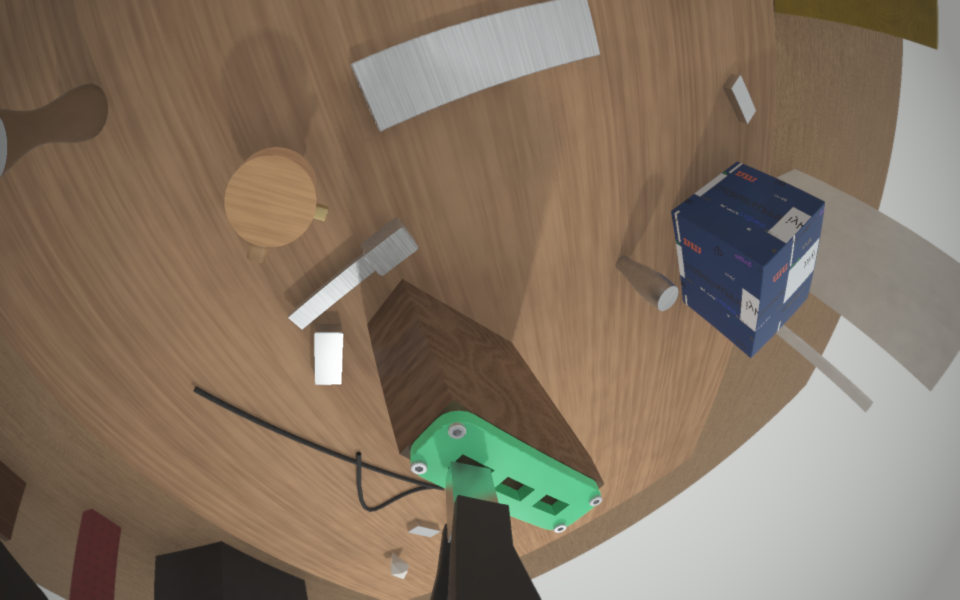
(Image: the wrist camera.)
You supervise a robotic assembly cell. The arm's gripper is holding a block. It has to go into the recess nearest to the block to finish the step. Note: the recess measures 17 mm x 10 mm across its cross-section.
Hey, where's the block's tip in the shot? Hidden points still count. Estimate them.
(467, 473)
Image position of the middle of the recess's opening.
(471, 469)
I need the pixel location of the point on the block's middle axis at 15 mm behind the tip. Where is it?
(470, 494)
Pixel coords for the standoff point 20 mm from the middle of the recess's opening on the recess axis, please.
(477, 506)
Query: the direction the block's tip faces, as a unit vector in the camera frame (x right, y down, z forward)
[-0.10, -0.11, 0.99]
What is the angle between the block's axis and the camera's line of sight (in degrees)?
32 degrees
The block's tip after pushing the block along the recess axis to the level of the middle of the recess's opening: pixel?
(467, 470)
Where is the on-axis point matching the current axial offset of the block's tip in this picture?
(471, 472)
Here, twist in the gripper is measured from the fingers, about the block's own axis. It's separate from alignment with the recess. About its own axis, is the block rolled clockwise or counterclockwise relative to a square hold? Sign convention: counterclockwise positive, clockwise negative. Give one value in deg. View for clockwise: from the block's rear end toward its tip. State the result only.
0
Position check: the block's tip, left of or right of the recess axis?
Left
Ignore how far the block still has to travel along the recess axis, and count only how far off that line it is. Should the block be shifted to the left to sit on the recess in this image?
No
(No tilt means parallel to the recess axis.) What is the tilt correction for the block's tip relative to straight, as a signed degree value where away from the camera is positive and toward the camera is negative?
-15°
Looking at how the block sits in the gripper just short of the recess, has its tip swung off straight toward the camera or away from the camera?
Its tip has swung 15° away from the camera.
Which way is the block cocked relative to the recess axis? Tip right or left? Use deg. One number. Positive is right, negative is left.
0
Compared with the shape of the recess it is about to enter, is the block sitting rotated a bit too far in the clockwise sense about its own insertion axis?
No
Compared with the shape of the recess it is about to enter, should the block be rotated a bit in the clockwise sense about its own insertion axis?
Yes
